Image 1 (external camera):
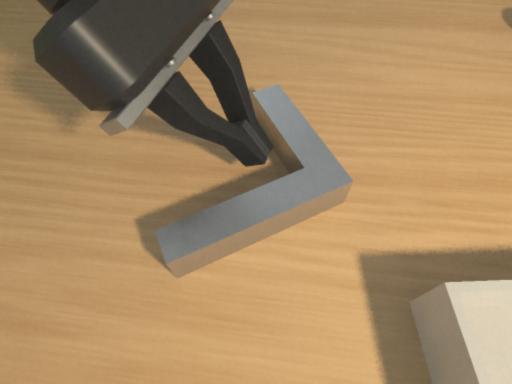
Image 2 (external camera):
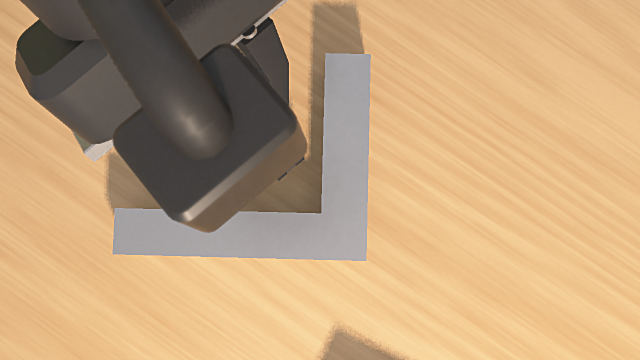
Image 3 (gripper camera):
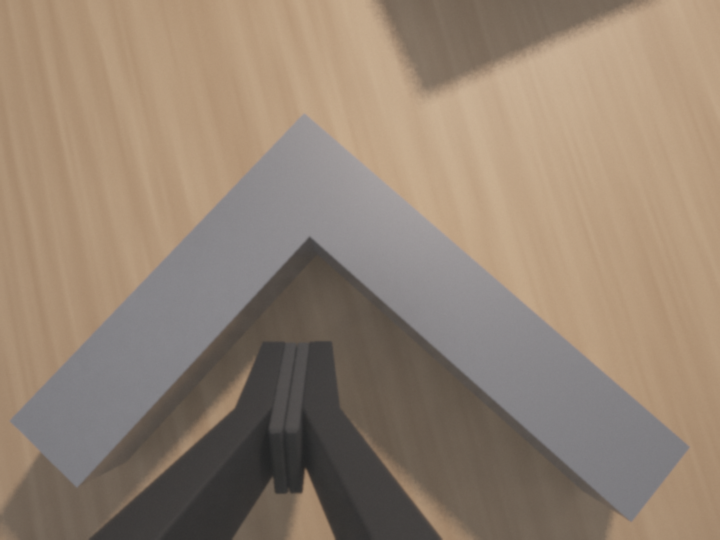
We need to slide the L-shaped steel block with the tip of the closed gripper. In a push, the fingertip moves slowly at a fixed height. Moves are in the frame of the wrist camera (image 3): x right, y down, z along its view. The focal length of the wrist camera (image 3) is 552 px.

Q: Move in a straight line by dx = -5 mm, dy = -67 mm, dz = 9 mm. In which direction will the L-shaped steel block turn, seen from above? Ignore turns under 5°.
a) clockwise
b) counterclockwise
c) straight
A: a

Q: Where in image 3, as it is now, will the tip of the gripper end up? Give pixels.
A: [281, 63]
